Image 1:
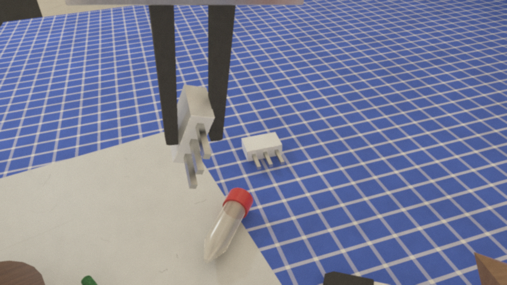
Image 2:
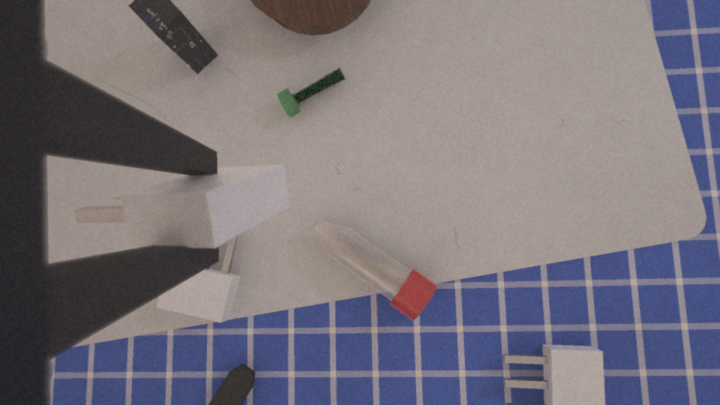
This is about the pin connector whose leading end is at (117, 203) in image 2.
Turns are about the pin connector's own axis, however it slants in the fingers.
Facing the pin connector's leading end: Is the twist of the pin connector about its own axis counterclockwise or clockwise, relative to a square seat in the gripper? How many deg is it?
14° clockwise
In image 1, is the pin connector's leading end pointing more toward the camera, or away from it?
toward
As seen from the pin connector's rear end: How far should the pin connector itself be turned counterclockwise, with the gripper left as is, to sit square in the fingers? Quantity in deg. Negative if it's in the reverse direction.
-14
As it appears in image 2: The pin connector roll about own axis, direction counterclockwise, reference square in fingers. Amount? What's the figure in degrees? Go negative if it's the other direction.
14
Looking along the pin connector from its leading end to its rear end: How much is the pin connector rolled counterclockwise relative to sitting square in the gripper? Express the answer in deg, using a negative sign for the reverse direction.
-14
